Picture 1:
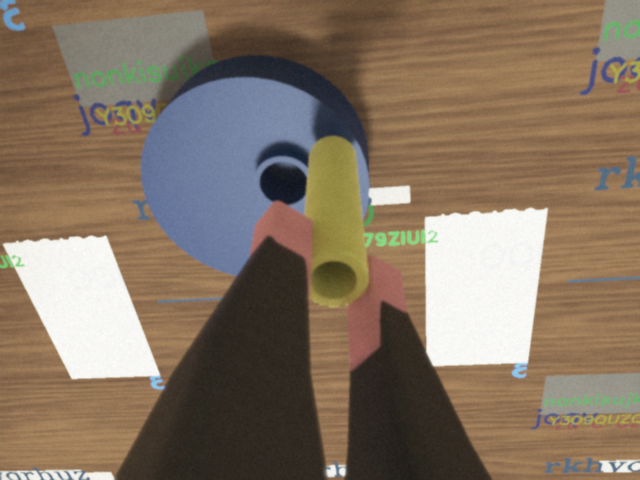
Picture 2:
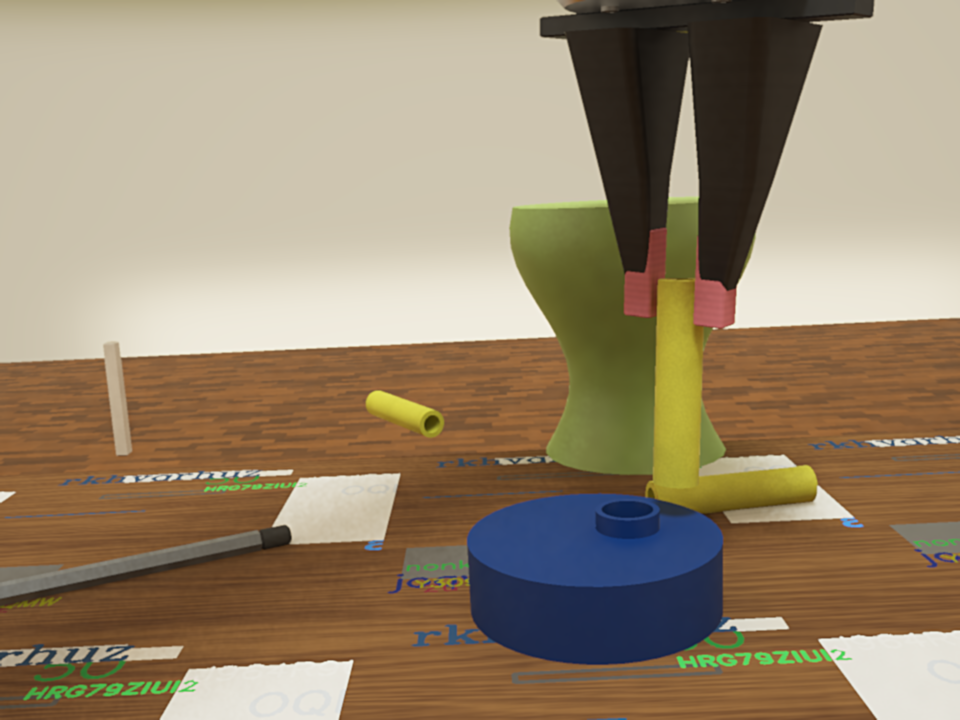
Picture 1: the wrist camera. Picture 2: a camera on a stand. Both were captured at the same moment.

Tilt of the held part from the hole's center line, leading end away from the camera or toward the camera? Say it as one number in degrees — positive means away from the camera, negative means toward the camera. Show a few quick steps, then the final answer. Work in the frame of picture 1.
If it were straight, the held part would be seen about 26° from end-on
It's seen about 23° from end-on
Its tail end leans 26 - 23 = 3° toward the camera, so its leading end points away from the camera
So: 3

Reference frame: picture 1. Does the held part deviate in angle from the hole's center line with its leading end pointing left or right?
left

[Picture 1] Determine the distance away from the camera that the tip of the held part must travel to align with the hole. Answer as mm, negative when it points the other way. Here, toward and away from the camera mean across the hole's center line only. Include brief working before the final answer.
Picture 1: leading end at (332, 158), hole at (283, 183)
Picture 2: leading end at (675, 482), hole at (627, 509)
Let g be the gap along the axis, d the offset away from picture 1's camera, and s the offset to the right in picture 1
s ≈ 13.3 mm
In picture 1 it looks -10.5 mm out along the axis: 0.5 g + 0.87 d - 0.07 s = -10.5
In picture 2 it looks 8.1 mm out along the axis: 0.94 g - 0.33 d - 0.04 s = 8.1
Solving: g = 4.4 mm, d = -13.5 mm
So: 13.5
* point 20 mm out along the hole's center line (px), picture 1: (276, 218)
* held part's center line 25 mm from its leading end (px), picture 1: (333, 196)
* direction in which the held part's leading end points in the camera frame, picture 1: [0.01, -0.51, 0.86]
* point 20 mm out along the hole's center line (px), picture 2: (626, 444)
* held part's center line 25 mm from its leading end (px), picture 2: (678, 401)
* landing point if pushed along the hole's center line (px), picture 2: (675, 496)
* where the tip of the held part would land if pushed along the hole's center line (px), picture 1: (333, 152)

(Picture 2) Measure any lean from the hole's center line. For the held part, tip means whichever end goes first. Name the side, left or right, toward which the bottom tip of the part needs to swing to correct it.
right

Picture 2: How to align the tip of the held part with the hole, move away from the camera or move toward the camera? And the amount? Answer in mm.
12.3 mm toward

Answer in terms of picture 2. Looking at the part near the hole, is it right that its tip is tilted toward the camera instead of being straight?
Yes

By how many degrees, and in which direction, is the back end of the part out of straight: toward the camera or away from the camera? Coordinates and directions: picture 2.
4°, away from the camera
